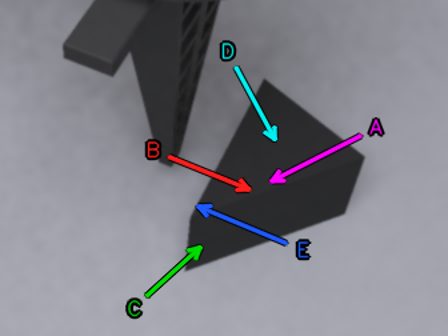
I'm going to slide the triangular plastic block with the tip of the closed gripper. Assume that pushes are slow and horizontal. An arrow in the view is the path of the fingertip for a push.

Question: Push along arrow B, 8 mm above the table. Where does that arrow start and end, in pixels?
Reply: From [169, 157] to [248, 189]

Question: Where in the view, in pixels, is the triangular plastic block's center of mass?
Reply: [267, 178]

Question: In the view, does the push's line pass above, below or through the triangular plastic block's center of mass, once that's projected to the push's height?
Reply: Through it

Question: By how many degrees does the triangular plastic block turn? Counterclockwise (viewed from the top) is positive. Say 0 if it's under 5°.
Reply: 0
